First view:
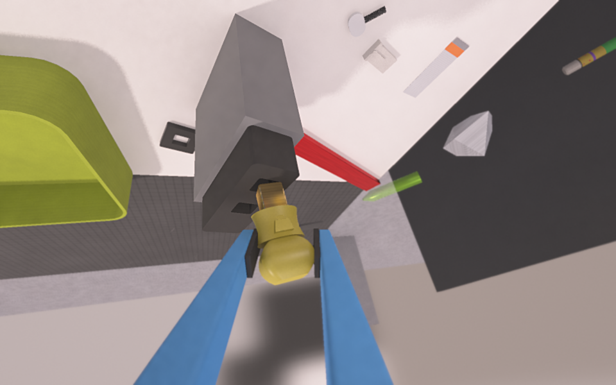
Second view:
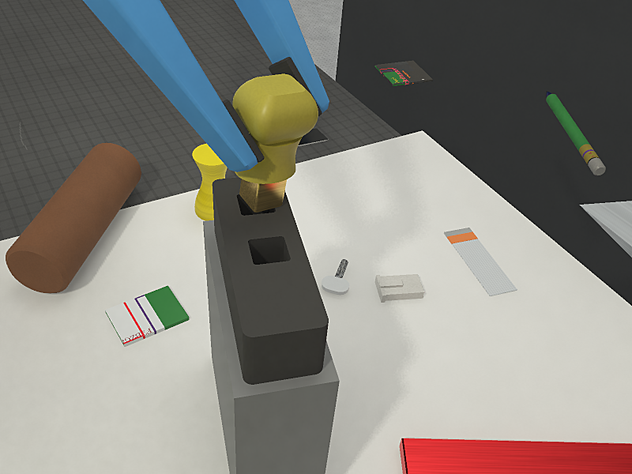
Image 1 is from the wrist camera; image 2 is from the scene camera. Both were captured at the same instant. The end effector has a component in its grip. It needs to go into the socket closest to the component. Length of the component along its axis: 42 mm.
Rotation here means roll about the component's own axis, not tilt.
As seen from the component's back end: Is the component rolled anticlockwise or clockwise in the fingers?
Clockwise

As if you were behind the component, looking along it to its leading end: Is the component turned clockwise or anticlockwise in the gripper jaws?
Clockwise

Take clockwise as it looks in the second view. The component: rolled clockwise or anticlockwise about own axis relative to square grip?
Clockwise

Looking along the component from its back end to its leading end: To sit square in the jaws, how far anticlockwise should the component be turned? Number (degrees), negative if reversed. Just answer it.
17
